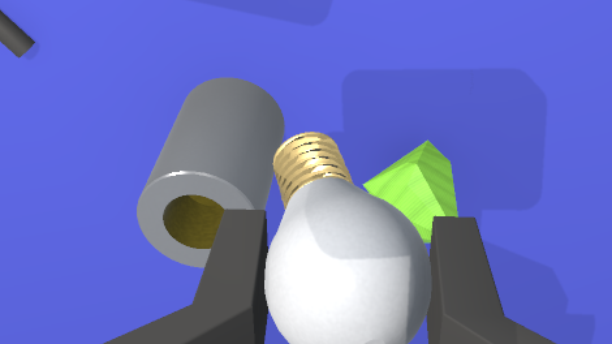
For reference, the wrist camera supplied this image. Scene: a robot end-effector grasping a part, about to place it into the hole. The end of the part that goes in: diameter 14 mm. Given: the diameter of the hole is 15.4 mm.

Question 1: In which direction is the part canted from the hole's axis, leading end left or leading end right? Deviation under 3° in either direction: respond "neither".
Left
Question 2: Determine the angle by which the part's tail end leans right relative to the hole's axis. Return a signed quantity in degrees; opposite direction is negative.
21
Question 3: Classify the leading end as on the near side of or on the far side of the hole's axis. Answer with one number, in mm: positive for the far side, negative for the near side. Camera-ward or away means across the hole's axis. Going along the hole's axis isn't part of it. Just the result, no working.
-27.9
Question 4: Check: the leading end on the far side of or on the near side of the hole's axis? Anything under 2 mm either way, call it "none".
Near side
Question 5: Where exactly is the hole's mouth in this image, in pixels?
(197, 222)
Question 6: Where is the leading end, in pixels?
(305, 157)
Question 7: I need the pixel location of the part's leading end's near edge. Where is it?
(313, 130)
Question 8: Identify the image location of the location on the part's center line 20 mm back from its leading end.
(331, 230)
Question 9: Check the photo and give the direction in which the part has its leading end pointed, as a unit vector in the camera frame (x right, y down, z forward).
[-0.25, -0.48, 0.84]
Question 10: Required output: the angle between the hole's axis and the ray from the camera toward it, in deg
44
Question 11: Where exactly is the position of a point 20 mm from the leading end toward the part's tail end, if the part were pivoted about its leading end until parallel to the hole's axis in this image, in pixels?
(291, 227)
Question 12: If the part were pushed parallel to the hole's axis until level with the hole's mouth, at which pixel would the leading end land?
(307, 147)
